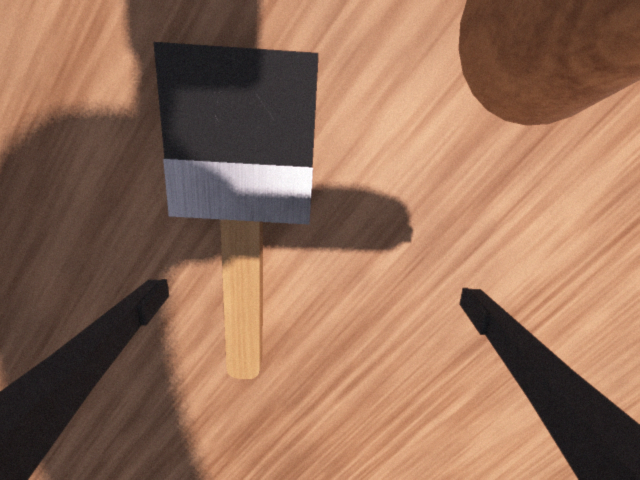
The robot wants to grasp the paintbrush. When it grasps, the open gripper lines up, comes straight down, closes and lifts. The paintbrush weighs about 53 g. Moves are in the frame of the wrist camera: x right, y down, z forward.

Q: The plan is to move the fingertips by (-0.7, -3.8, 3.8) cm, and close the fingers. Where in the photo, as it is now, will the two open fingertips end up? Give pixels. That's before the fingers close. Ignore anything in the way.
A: (187, 195) and (412, 202)

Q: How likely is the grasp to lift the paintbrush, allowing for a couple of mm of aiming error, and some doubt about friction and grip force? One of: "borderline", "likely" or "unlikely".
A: unlikely
